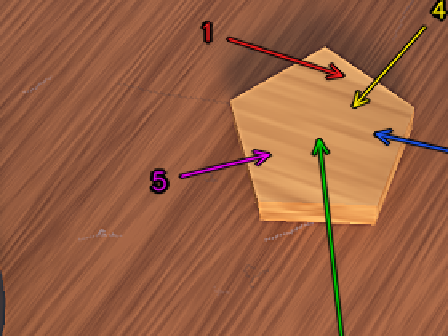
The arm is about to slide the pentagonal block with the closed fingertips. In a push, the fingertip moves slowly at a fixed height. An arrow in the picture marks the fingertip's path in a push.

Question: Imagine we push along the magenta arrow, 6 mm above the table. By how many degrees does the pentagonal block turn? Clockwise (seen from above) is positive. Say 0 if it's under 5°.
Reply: 0

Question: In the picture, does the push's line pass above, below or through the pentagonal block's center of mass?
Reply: Through it

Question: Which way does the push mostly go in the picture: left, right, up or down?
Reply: right
